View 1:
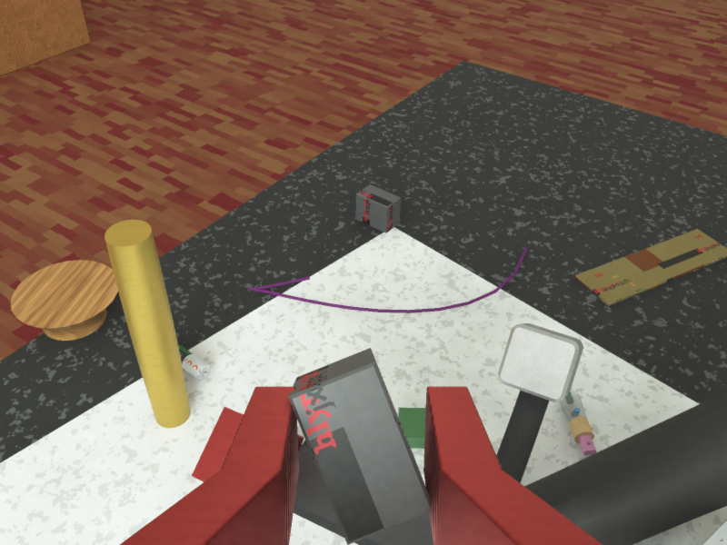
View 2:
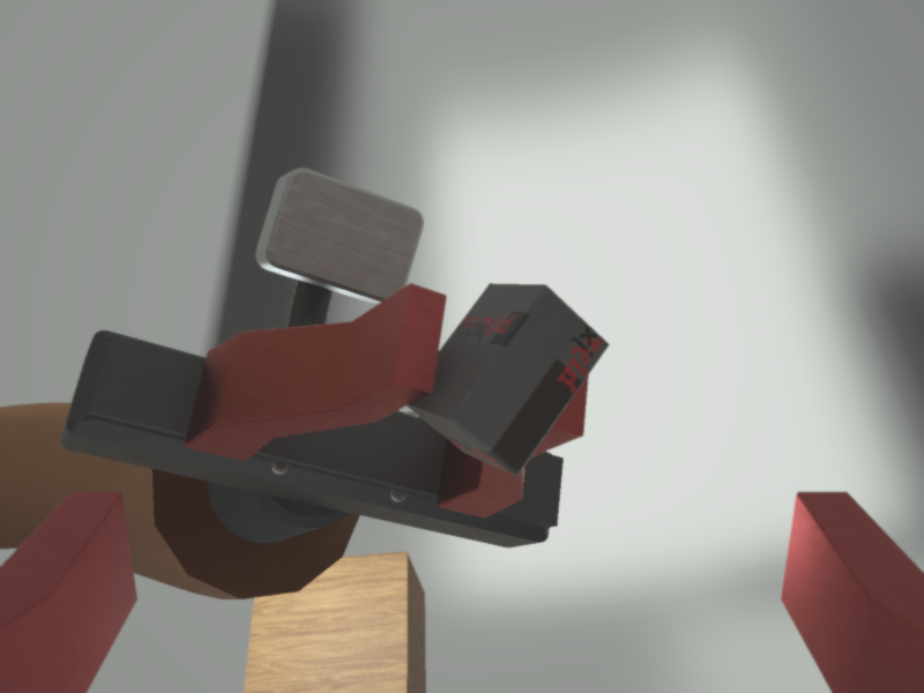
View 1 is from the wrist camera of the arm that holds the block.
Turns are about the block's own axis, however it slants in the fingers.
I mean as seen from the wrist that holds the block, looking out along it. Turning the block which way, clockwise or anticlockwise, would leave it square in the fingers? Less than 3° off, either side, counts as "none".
Clockwise
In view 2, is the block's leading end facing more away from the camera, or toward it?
Toward
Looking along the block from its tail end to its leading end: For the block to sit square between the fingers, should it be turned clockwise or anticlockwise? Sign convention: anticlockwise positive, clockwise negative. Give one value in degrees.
-22
